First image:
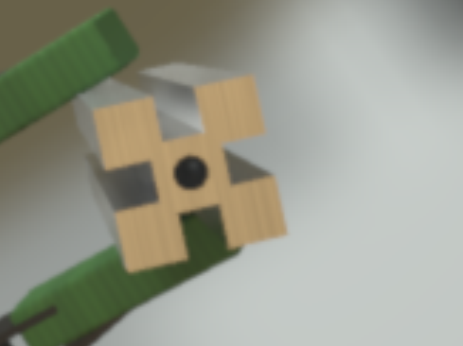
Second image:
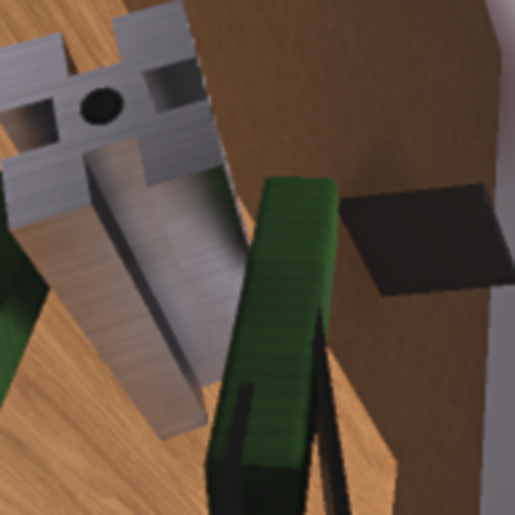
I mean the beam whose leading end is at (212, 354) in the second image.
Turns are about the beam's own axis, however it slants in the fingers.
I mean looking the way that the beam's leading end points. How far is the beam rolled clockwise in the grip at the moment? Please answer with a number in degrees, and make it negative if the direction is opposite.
-20

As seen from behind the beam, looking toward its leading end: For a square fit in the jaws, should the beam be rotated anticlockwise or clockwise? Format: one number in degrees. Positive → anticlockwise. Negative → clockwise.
-20
